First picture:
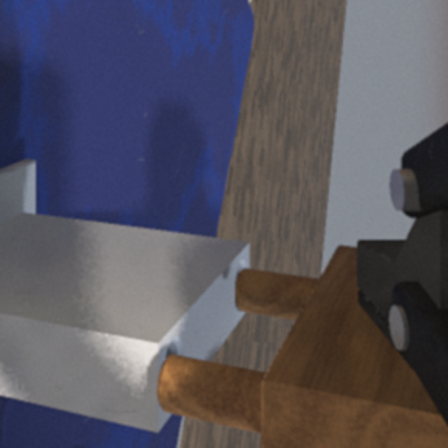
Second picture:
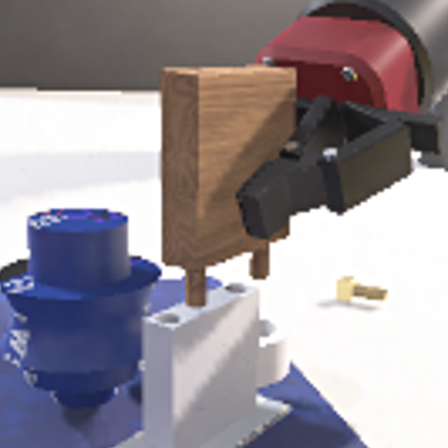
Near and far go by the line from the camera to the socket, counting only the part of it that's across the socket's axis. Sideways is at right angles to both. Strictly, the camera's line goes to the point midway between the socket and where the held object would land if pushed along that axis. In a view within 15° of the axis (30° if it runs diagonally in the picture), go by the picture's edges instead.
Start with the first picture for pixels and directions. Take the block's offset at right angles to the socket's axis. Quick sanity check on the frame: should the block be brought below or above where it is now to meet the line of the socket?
Above

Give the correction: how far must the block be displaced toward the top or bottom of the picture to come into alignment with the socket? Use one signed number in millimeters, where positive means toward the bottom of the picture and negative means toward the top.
-1 mm

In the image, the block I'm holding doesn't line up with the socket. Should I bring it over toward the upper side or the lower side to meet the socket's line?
upper

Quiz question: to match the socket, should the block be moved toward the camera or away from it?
Away from it

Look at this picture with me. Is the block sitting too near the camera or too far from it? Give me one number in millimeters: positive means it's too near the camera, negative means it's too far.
+10 mm
